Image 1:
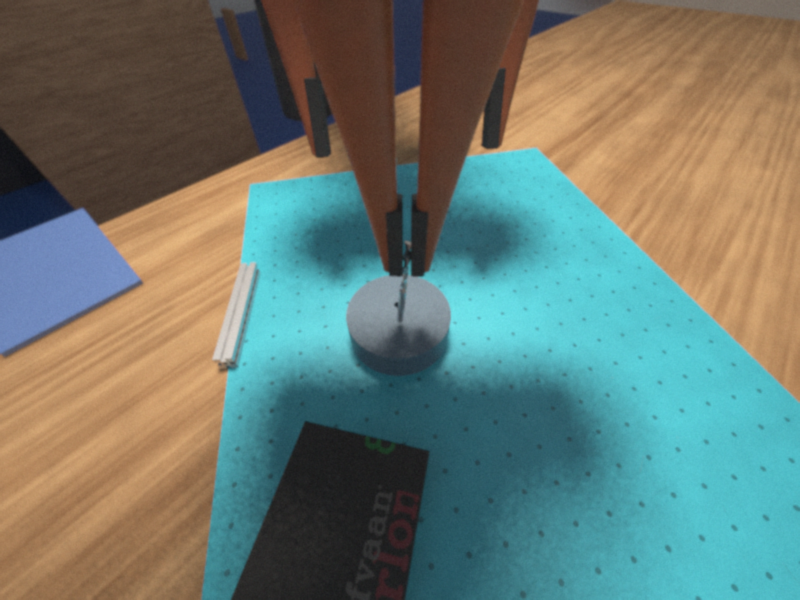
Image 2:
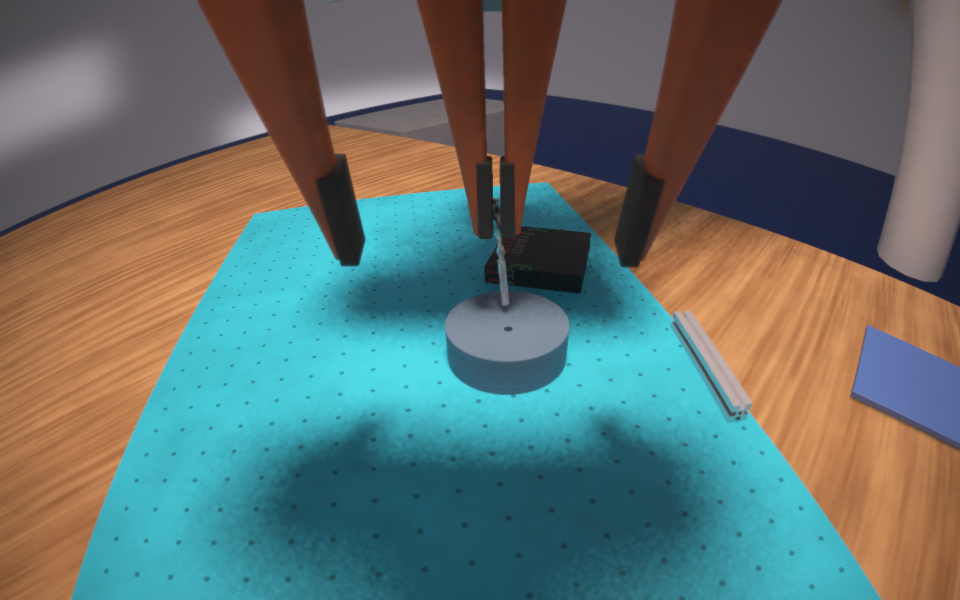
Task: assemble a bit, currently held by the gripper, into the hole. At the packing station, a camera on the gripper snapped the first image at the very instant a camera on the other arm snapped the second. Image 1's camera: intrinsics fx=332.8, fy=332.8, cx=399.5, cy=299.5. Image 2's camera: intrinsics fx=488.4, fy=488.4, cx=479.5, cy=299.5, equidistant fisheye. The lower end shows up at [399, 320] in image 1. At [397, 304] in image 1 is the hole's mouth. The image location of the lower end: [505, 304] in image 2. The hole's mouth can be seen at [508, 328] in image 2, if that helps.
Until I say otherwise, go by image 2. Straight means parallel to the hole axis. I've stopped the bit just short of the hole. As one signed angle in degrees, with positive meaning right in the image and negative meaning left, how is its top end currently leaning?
-4°

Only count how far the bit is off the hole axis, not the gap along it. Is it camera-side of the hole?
No.

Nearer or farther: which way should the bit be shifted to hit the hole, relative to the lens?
Nearer

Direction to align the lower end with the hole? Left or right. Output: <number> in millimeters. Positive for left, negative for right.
-1.3

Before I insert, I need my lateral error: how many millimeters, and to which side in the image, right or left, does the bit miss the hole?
1.3 mm, left
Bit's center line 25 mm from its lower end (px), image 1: [403, 289]
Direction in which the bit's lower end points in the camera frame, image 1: [-0.06, 0.64, 0.77]
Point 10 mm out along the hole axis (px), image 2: [508, 310]
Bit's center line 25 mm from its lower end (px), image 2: [501, 257]
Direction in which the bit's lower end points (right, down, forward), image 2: [0.11, 0.85, 0.52]
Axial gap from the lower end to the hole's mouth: 4.4 mm
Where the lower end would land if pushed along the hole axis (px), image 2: [505, 312]
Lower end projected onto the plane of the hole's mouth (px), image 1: [400, 325]
